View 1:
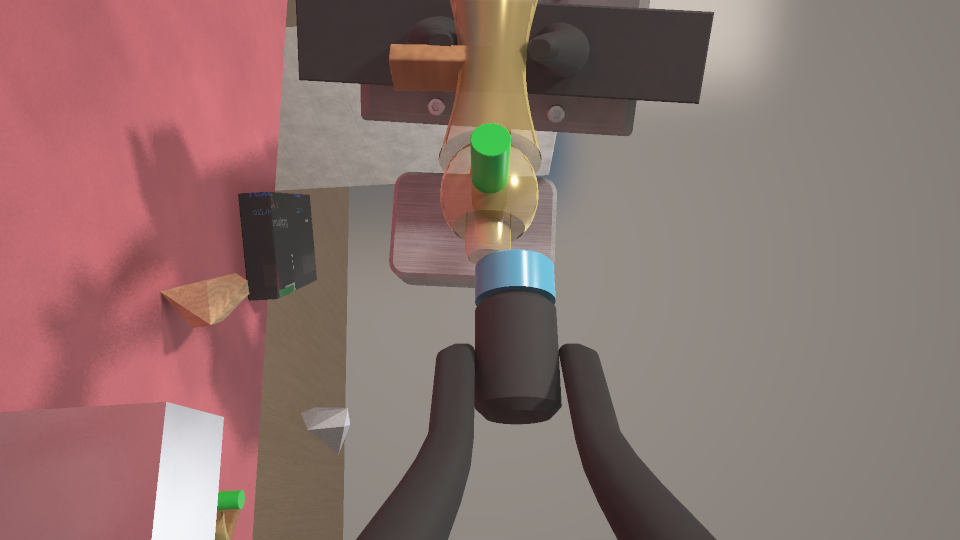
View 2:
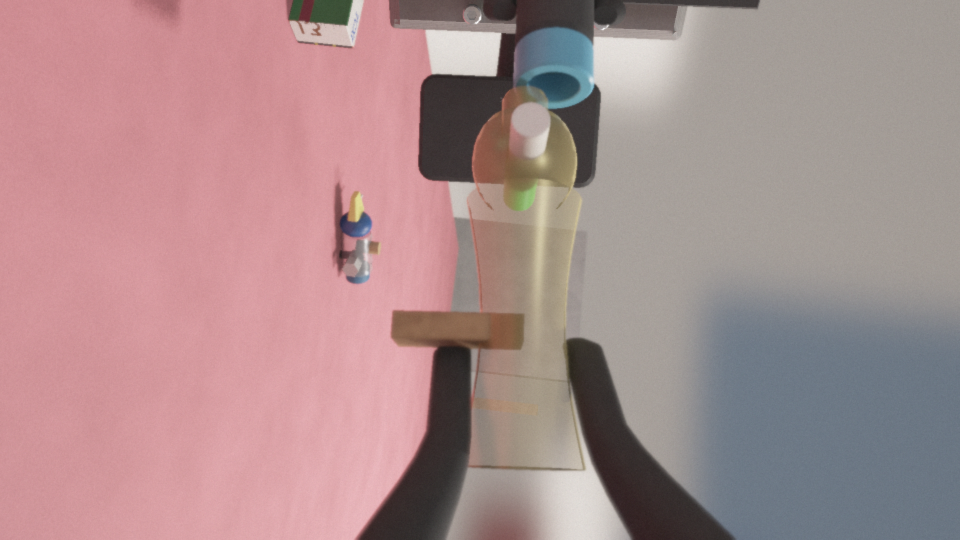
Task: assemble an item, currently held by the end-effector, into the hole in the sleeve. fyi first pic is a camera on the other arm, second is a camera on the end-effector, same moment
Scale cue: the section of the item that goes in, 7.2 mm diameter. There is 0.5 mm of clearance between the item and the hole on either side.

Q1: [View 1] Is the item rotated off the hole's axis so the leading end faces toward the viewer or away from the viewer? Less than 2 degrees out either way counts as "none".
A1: none
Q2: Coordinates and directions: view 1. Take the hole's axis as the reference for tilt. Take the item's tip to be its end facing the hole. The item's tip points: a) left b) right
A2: a
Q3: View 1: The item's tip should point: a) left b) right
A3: b
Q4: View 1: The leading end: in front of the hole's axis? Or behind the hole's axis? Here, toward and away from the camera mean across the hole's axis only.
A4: In front
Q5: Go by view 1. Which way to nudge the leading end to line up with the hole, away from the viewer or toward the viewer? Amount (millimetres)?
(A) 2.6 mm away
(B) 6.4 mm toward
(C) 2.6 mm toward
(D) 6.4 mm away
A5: A
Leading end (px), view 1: (487, 257)
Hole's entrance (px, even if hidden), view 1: (514, 266)
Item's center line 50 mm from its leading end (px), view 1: (493, 21)
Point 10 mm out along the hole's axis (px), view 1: (512, 211)
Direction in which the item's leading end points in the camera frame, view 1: [-0.03, 0.91, -0.42]
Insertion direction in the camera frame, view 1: [0.00, 0.90, -0.43]
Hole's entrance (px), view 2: (553, 88)
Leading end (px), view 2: (524, 96)
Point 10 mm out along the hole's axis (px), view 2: (551, 145)
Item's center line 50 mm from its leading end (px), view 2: (521, 418)
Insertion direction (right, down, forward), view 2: [0.06, -0.96, 0.29]
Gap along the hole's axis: 0.2 mm
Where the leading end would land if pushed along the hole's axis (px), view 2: (525, 95)
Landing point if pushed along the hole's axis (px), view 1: (487, 259)
